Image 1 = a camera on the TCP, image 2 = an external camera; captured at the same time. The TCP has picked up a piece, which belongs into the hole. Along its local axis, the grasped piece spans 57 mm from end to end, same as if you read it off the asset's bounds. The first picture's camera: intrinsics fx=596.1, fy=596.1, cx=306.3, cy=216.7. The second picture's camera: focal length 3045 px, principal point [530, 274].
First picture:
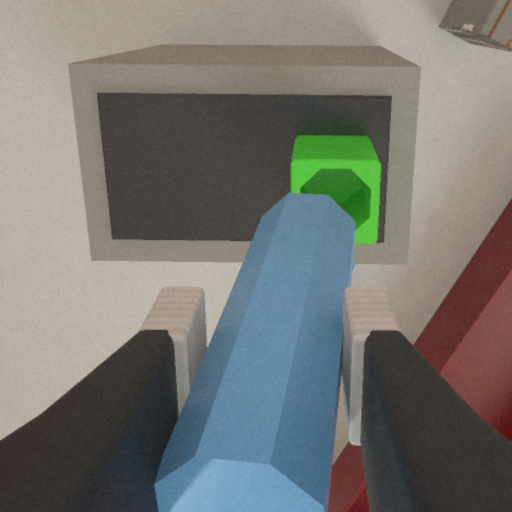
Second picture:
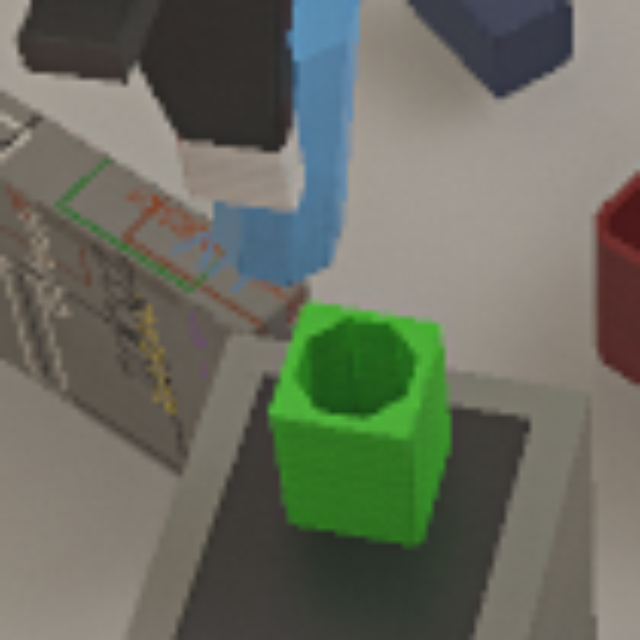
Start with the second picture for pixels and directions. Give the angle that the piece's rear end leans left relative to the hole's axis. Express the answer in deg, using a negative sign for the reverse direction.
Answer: -5.6

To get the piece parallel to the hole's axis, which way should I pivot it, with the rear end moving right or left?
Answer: left

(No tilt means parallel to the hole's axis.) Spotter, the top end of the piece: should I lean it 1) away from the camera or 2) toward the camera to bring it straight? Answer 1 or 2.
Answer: 1

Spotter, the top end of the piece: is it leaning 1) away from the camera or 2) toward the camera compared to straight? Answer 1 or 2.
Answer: 2

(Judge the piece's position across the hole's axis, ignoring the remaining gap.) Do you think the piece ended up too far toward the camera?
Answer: Yes

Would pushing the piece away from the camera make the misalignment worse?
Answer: No
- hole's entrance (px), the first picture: [334, 203]
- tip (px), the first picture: [308, 235]
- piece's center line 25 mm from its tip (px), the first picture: [287, 319]
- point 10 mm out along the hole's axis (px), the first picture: [336, 216]
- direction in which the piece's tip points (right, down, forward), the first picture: [0.12, -0.46, 0.88]
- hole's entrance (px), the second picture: [356, 367]
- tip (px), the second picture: [279, 230]
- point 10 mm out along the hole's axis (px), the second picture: [351, 328]
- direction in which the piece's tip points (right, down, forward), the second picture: [-0.09, 0.48, 0.87]
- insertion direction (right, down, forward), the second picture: [0.03, 0.60, 0.80]
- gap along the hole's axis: 39.9 mm
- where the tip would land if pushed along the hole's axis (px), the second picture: [304, 393]
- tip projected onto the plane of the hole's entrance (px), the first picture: [310, 178]
